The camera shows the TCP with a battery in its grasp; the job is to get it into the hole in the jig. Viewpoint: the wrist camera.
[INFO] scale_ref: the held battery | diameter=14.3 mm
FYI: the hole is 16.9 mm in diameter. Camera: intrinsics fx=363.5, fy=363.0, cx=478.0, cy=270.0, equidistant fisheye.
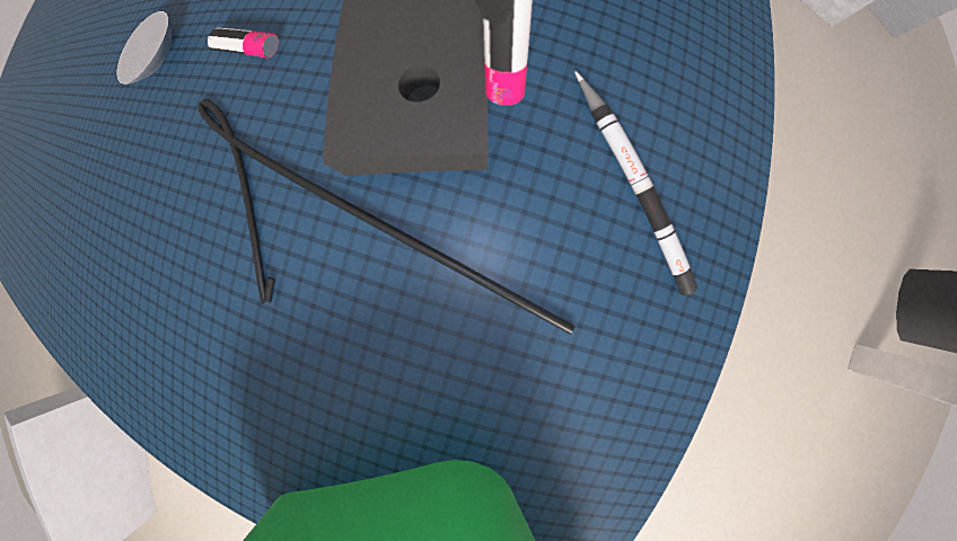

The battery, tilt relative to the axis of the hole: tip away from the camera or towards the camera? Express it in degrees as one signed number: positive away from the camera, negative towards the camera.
-19
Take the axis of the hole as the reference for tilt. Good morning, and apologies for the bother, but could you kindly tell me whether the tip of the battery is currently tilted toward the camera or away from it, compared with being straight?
Toward
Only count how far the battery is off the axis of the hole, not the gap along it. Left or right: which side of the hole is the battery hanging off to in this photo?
right
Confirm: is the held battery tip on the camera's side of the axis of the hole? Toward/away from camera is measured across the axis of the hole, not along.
Yes
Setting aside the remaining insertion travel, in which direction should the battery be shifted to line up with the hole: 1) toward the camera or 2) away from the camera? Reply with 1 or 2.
2
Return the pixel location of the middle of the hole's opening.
[419, 83]
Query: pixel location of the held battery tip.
[505, 92]
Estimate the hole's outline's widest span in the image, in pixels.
43 px
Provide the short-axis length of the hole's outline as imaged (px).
35 px
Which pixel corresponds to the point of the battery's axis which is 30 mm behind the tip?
[506, 27]
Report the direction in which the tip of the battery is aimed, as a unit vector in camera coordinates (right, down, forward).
[0.04, 0.28, 0.96]
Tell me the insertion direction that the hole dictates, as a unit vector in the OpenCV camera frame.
[0.01, -0.04, 1.00]
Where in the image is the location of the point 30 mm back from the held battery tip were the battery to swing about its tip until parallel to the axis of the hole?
[511, 50]
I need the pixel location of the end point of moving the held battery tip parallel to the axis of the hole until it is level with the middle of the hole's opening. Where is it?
[504, 99]
